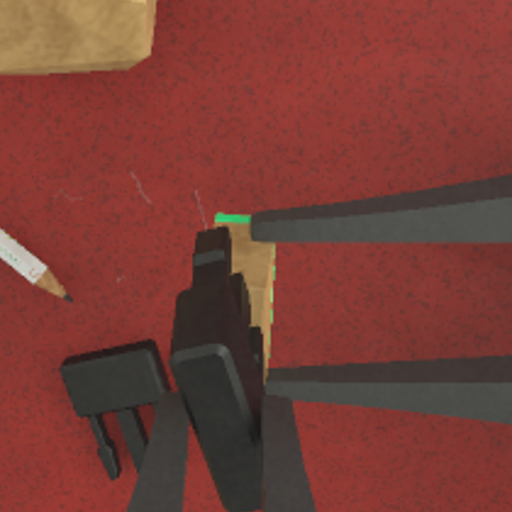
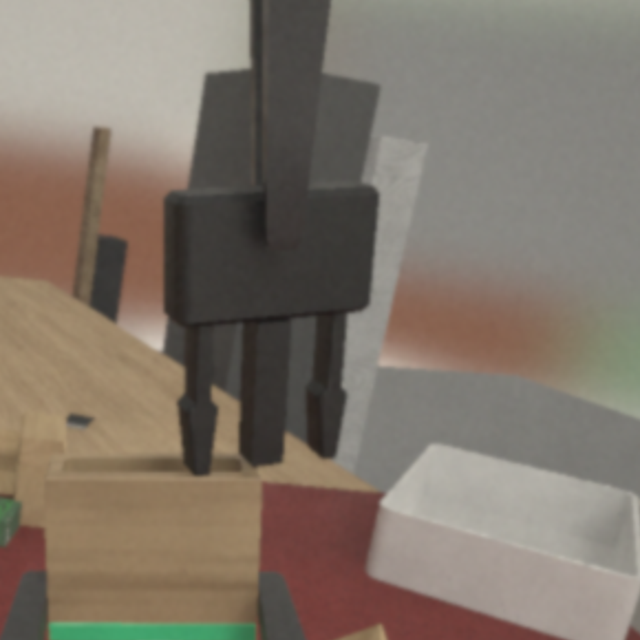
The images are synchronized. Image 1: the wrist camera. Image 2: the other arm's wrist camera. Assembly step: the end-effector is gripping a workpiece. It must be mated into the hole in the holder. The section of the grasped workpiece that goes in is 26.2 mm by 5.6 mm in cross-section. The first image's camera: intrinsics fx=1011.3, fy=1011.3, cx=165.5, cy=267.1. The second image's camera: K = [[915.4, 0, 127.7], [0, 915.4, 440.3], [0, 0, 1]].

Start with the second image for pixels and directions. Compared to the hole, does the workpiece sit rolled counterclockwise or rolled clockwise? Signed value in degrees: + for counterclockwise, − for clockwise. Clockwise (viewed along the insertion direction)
17

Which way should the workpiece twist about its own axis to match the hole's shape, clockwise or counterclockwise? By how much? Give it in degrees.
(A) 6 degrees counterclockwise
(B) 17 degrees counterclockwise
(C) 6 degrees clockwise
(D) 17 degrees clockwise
D

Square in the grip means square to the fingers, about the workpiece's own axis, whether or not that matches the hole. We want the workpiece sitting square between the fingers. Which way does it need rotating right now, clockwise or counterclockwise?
It needs rotating clockwise, by 17°.

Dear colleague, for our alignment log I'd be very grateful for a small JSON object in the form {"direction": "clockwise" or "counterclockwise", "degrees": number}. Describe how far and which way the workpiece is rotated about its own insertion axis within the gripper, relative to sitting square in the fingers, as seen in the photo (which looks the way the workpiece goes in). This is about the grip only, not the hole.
{"direction": "counterclockwise", "degrees": 17}

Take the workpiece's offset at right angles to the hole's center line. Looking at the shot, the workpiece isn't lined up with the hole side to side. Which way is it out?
Right

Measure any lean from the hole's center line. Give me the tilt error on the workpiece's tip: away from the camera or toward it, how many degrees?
Away from the camera, 5°

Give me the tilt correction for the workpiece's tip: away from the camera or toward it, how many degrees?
Toward the camera, 5°
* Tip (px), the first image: [230, 286]
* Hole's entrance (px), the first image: [229, 362]
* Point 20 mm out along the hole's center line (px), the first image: [215, 431]
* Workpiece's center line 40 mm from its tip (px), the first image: [226, 433]
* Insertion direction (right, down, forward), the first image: [0.16, -0.49, 0.86]
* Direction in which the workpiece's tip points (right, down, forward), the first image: [0.07, -0.50, 0.86]
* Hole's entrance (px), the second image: [152, 465]
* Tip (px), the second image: [260, 460]
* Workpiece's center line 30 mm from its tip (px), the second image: [269, 267]
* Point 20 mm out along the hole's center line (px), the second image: [152, 337]
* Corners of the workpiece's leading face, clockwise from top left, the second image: [182, 462], [321, 444], [337, 457], [194, 477]
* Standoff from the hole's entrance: 0.8 mm
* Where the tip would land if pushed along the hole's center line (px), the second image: [260, 464]
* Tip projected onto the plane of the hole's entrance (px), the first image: [231, 284]
